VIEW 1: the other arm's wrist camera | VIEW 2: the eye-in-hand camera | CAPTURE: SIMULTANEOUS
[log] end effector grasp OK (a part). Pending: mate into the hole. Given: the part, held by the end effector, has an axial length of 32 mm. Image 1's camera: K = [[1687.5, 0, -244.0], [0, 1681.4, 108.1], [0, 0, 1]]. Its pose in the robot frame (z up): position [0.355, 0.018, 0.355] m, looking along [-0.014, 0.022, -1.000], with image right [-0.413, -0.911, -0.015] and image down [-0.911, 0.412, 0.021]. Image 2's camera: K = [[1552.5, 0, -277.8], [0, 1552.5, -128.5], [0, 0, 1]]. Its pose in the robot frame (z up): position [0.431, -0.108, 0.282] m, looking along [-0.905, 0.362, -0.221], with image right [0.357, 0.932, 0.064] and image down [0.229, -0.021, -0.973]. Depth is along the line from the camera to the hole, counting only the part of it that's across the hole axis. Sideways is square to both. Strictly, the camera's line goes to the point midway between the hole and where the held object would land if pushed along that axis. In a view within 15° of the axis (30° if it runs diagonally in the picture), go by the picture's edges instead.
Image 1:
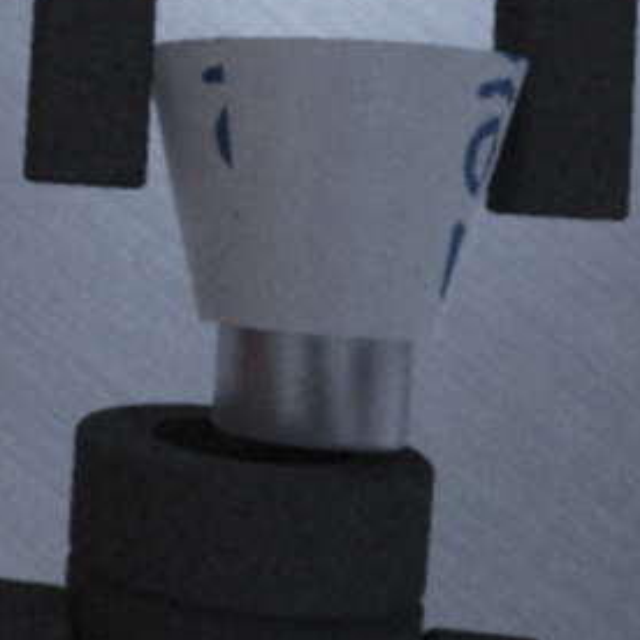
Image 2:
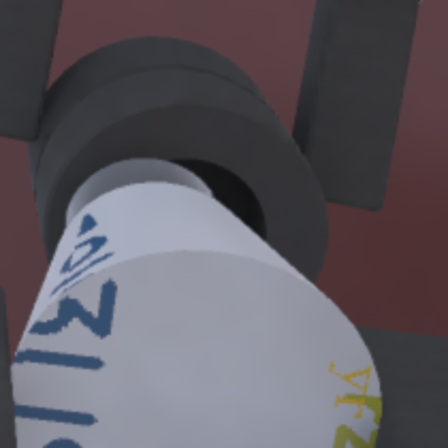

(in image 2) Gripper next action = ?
Tilt the part's tail end 3 degrees to the right and 5 degrees nearer to the camera, pivoting on its tip. Shift the part 3.8 mm to the right and 2.8 mm further from the camera. Then push it straight in.
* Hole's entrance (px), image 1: (250, 440)
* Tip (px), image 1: (309, 436)
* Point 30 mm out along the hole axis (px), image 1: (275, 86)
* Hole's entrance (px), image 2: (184, 233)
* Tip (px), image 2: (142, 223)
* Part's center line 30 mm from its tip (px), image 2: (186, 398)
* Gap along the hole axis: 0.8 mm
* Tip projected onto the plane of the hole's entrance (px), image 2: (140, 220)
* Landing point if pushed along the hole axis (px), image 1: (308, 446)
